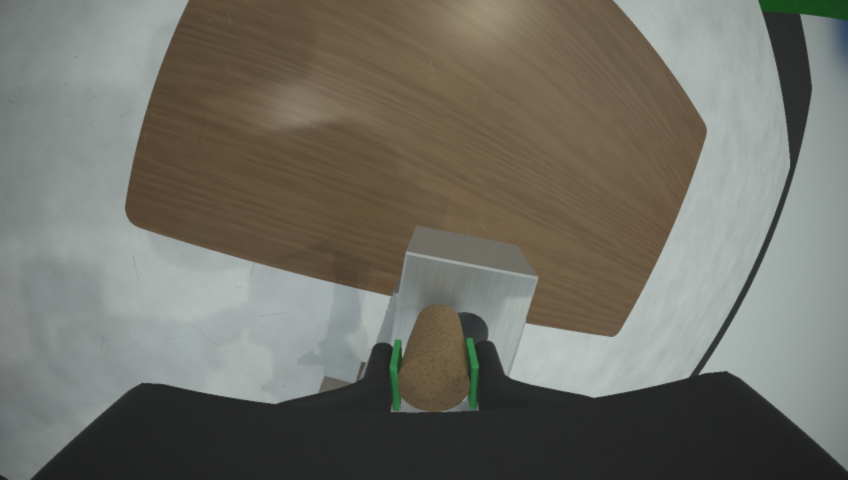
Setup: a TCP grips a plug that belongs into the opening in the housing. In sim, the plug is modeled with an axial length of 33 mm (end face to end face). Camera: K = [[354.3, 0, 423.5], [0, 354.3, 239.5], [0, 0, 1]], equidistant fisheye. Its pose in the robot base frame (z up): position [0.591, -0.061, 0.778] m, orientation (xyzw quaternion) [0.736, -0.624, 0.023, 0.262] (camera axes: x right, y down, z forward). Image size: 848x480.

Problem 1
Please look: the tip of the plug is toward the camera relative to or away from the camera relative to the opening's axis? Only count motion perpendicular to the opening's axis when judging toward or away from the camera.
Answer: toward
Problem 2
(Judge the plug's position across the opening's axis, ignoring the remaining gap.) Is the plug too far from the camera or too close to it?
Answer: Too close to the camera, by 7.4 mm.
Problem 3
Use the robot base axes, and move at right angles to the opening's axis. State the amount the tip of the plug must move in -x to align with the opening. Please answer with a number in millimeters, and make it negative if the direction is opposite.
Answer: +5.0
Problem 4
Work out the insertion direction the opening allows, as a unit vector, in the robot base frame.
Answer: [-0.04, -0.44, -0.90]
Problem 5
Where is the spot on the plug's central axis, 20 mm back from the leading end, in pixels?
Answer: [435, 356]
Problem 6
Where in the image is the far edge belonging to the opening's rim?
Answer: [463, 355]
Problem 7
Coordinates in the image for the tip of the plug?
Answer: [438, 323]
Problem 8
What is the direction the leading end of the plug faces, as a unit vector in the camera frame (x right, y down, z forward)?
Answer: [0.07, -0.25, 0.97]
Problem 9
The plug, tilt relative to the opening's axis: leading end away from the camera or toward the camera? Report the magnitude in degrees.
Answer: 0 degrees
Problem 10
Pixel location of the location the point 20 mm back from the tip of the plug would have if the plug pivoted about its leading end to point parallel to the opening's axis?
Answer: [436, 356]
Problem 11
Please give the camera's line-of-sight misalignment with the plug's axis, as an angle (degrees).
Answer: 28
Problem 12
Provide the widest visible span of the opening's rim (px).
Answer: 50
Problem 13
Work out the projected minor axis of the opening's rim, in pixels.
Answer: 43
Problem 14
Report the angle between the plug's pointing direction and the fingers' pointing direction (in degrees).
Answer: 4
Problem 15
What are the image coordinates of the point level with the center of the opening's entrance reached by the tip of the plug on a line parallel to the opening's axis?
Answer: [438, 316]
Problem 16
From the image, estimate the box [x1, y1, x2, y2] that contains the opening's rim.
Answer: [438, 312, 488, 355]
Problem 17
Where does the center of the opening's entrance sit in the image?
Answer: [463, 334]
